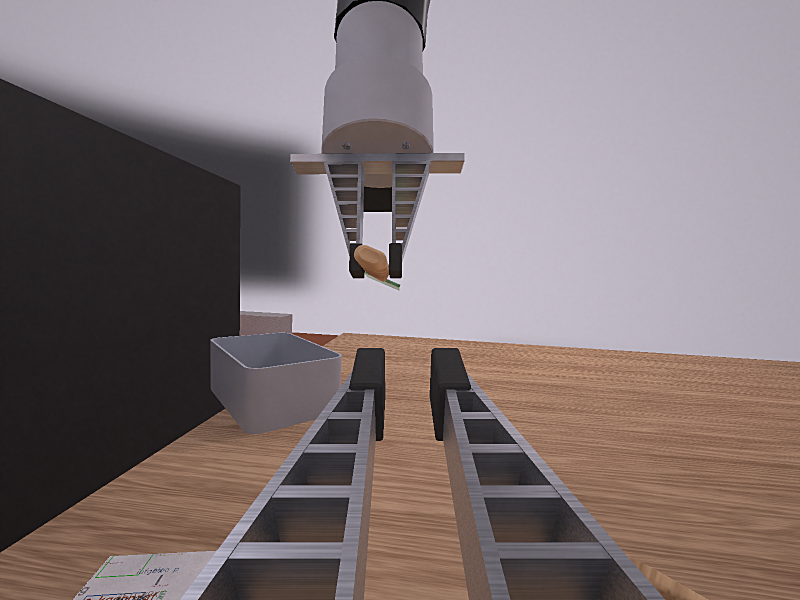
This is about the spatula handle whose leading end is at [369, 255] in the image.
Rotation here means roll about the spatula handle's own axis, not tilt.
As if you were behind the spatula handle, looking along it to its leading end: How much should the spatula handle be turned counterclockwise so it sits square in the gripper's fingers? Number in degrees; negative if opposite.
-23
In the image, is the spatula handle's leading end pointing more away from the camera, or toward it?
Toward
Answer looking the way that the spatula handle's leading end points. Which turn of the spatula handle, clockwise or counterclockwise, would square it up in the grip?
Clockwise
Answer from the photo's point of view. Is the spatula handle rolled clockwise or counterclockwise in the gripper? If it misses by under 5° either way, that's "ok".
Clockwise
